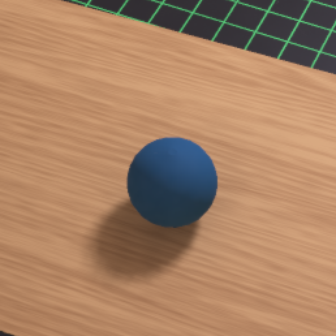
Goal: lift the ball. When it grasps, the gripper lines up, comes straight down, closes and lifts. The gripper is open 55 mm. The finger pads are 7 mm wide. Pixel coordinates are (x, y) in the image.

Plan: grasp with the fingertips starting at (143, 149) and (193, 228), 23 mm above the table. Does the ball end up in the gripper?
Yes
